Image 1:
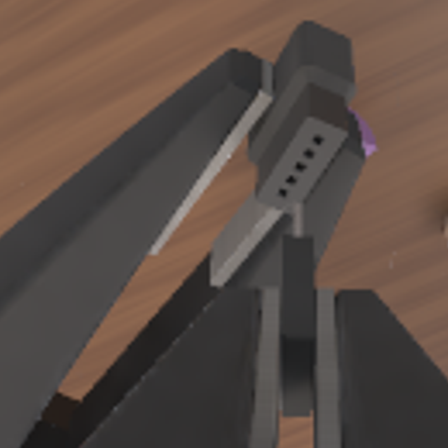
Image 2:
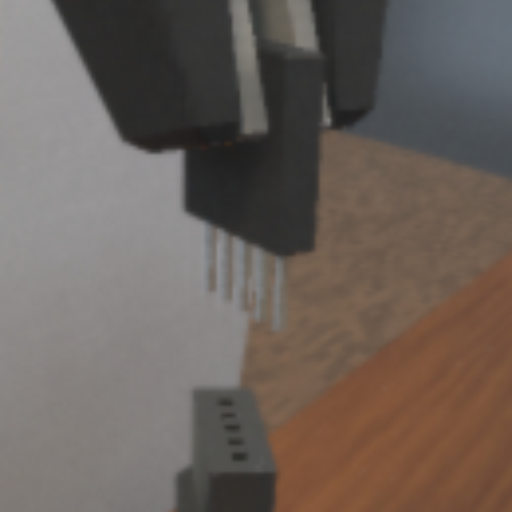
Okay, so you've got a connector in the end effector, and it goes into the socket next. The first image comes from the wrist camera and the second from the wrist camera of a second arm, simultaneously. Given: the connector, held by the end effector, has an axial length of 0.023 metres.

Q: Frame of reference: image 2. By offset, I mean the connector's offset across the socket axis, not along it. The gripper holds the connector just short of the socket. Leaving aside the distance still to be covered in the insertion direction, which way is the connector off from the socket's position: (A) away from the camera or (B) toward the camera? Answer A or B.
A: B
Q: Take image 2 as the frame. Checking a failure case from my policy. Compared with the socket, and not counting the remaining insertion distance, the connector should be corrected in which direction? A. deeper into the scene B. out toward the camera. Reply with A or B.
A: A
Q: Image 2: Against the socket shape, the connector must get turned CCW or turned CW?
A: CW
